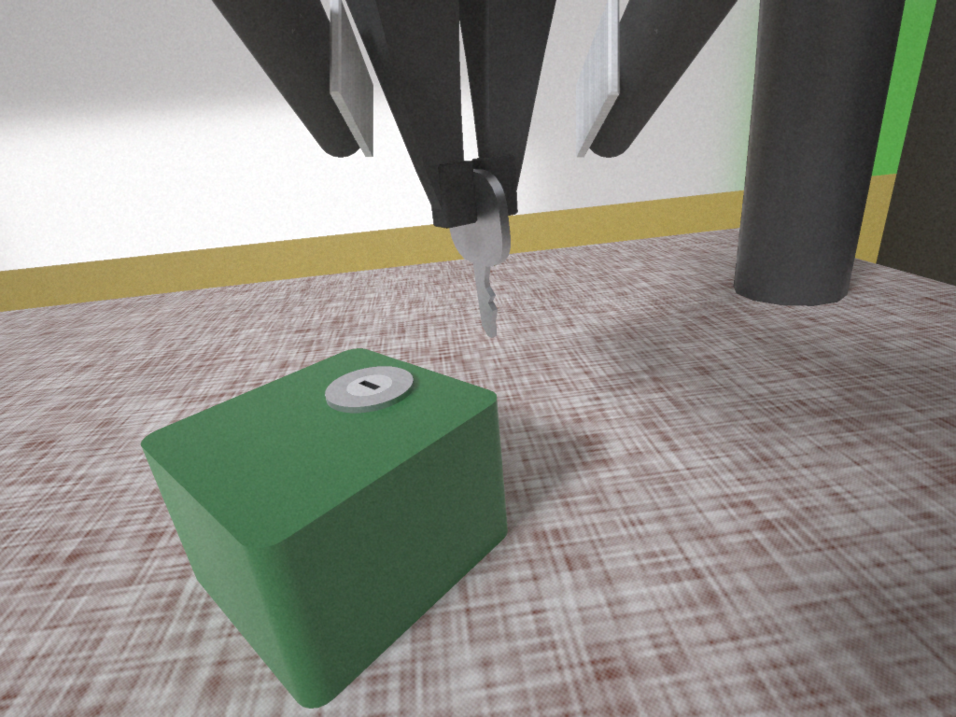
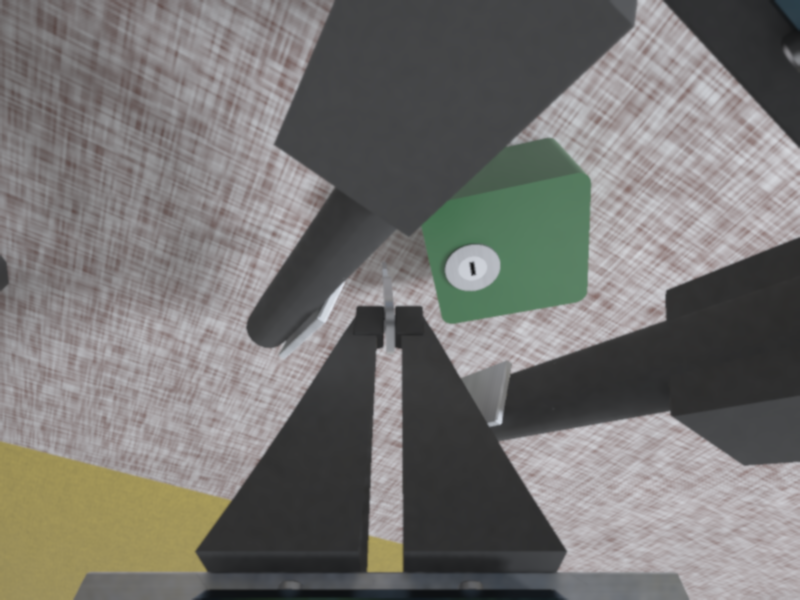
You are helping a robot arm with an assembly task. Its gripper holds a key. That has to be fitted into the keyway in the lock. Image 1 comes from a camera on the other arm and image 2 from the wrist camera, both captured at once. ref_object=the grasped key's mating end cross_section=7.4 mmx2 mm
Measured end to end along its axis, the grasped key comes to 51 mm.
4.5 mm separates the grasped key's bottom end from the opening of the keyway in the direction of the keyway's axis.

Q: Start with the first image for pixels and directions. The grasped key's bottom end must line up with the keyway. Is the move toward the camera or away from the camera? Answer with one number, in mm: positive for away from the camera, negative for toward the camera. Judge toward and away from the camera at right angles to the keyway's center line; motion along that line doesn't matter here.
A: -14.8

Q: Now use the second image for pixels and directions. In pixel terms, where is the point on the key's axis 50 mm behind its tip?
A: (390,335)

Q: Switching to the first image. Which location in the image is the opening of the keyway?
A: (369,385)

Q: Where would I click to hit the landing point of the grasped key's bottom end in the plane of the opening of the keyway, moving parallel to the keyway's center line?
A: (493,348)

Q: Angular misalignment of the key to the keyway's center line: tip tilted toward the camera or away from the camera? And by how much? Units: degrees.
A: Away, 3°

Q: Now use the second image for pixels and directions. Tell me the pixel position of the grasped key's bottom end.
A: (383,264)

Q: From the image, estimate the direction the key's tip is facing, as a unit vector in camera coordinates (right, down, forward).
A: [-0.07, -0.59, 0.80]

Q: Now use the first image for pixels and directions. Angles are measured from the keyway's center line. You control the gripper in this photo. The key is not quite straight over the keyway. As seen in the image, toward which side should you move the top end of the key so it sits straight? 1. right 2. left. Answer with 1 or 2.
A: 1

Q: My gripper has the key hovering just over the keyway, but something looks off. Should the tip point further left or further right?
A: Further left.

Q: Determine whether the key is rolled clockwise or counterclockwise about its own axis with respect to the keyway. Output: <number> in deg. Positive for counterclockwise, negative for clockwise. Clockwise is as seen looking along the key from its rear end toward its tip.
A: -13

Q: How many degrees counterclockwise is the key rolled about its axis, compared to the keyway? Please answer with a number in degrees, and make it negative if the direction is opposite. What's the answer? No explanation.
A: -13

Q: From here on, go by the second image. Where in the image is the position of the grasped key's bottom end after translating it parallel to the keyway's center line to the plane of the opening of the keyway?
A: (384,258)

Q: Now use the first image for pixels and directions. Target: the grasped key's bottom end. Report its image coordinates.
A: (492,336)

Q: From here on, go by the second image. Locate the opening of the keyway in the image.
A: (472,268)

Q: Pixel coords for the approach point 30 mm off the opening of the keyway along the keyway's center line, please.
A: (482,307)

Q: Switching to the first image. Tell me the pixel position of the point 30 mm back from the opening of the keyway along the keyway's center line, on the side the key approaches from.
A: (350,286)

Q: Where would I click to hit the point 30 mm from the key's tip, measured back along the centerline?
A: (479,245)

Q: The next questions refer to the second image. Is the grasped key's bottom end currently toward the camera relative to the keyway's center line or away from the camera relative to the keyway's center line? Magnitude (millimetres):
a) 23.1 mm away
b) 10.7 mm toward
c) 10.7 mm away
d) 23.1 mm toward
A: b

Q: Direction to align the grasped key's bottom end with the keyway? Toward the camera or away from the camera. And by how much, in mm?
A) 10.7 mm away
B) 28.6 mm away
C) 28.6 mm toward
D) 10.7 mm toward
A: A

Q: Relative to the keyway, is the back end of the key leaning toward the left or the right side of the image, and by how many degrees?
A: Toward the right side, 4 degrees

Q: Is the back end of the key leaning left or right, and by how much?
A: Right, 4°
